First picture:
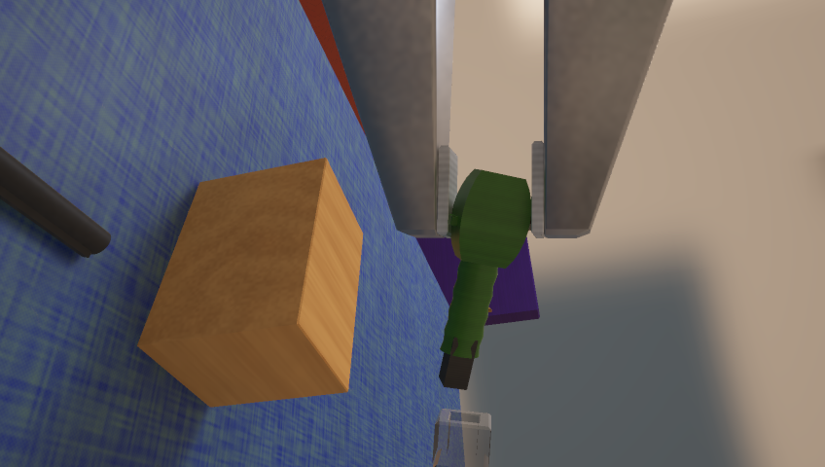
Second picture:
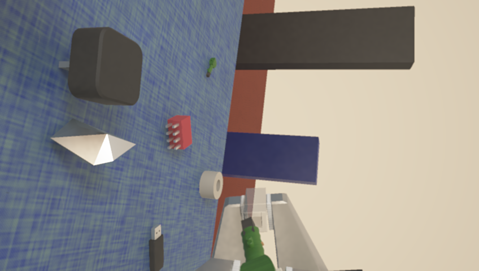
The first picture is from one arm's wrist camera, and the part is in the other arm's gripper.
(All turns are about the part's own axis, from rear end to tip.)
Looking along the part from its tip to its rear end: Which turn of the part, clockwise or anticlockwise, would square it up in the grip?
anticlockwise
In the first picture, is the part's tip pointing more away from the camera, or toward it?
away
